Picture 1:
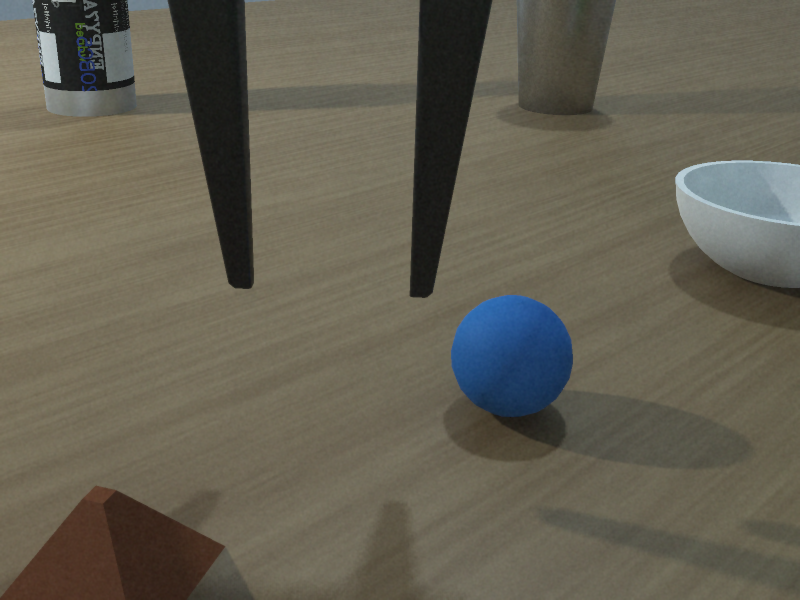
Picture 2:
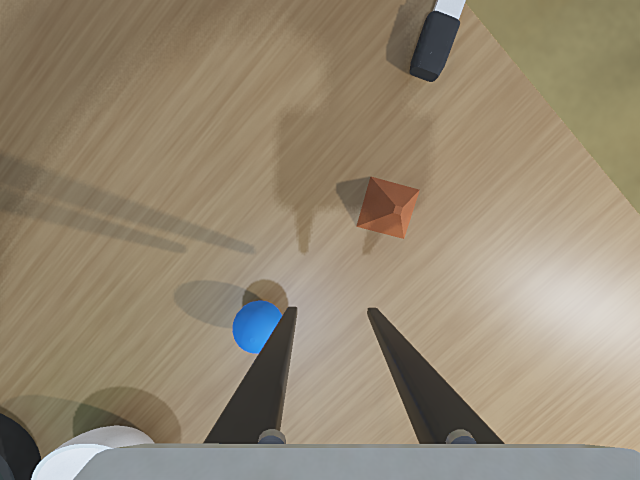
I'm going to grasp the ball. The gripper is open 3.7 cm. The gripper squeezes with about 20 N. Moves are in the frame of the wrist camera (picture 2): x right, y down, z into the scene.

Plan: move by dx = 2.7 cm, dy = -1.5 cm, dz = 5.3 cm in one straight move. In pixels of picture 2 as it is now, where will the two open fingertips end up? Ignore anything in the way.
[340, 270] and [390, 271]

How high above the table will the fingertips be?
-1.0 cm

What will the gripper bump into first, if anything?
The table

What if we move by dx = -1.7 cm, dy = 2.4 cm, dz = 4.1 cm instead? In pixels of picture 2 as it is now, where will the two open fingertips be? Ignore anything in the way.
[278, 328] and [331, 329]

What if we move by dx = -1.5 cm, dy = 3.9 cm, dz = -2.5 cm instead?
[257, 416] and [343, 416]

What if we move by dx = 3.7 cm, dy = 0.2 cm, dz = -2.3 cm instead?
[377, 330] and [461, 331]

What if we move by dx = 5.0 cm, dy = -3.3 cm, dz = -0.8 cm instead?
[395, 247] and [468, 249]

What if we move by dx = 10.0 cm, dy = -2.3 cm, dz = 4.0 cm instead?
[447, 261] and [500, 262]
